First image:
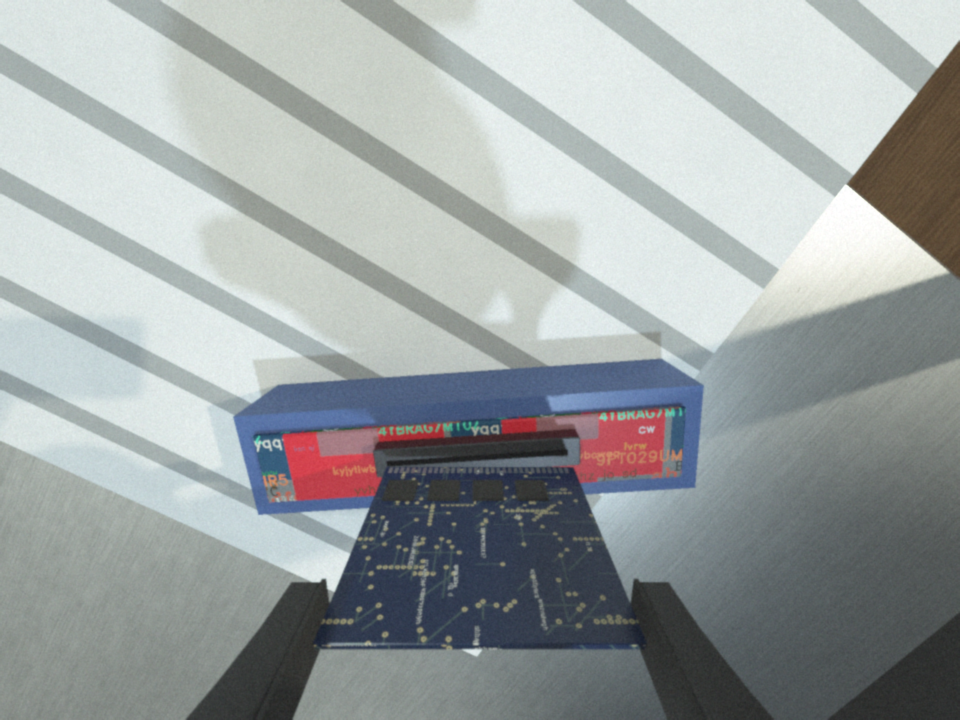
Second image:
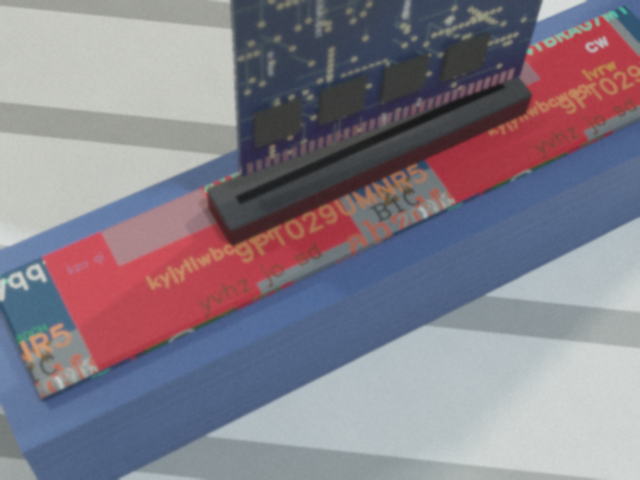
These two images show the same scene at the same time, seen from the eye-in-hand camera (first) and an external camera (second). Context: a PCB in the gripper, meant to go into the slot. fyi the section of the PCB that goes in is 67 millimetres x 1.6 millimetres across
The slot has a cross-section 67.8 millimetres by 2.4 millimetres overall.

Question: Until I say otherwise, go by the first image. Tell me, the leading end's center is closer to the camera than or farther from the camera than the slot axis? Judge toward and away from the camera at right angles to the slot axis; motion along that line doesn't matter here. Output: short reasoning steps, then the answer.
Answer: The first image: leading end at [480, 468], slot at [476, 458]
The second image: leading end at [384, 122], slot at [375, 139]
Let g be the gap along the axis, d the offset away from the first image's camera, and s the offset to the right in the first image
s ≈ 1.1 mm
In the first image it looks 3.8 mm out along the axis: 0.49 g + 0.87 d - 0.01 s = 3.8
In the second image it looks 3.9 mm out along the axis: 0.6 g - 0.68 d + 0.43 s = 3.9
Solving: g = 6.5 mm, d = 0.7 mm
=> farther
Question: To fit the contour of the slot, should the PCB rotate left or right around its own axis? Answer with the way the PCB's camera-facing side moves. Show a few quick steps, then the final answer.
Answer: Across its leading end, its midline runs from [390, 468] to [569, 468]
Matched to the slot, that would run from [390, 474] to [570, 463]
So it's rolled about 4° right
=> left
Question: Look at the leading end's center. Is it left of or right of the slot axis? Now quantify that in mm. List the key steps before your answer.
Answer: Leading end at [480, 468], slot at [476, 458]
Gap along the axis ≈ 6.4 mm
Pushed straight in, it lands at [479, 459]
Its miss has a component of 3.0 px right
Scale that way ≈ 2.68 px/mm
Offset = 3.0 / 2.68 = 1.1 mm
=> right, 1.1 mm
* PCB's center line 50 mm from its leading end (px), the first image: [480, 579]
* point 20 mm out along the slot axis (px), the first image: [476, 489]
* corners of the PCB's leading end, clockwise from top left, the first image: [389, 466], [570, 466], [569, 470], [390, 470]
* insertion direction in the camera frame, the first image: [0.00, -0.28, 0.96]
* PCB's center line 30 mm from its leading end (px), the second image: [397, 27]
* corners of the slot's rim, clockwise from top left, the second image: [236, 195], [498, 80], [504, 88], [242, 203]
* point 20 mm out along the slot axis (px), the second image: [383, 81]
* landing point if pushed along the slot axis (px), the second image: [381, 140]
